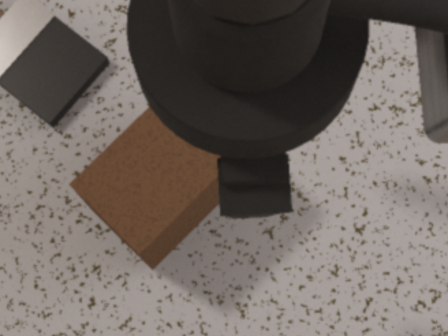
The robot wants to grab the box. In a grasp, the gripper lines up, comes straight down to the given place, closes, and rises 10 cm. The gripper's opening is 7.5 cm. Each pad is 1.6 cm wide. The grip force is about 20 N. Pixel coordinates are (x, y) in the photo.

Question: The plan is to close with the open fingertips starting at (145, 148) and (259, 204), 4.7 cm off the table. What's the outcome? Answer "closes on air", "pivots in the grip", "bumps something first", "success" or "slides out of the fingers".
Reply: bumps something first
